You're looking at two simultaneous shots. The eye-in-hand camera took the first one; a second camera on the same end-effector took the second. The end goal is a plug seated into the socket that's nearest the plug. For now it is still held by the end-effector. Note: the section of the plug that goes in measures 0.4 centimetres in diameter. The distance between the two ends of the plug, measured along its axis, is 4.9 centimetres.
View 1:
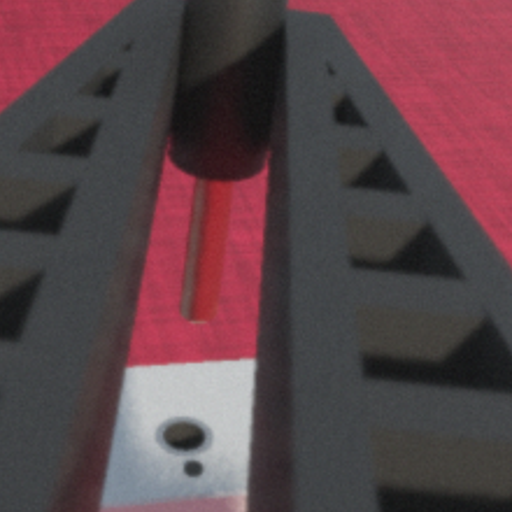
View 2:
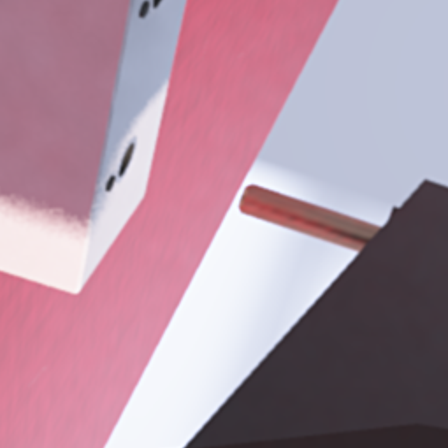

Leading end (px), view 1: [197, 315]
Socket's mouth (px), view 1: [184, 436]
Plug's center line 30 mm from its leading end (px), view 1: [231, 45]
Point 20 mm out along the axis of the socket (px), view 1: [204, 268]
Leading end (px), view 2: [241, 196]
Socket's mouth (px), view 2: [126, 159]
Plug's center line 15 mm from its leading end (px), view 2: [357, 235]
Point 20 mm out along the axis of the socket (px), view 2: [283, 211]
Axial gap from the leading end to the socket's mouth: 14.6 mm
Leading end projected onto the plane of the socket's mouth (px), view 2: [126, 158]
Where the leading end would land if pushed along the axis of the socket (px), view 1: [182, 436]
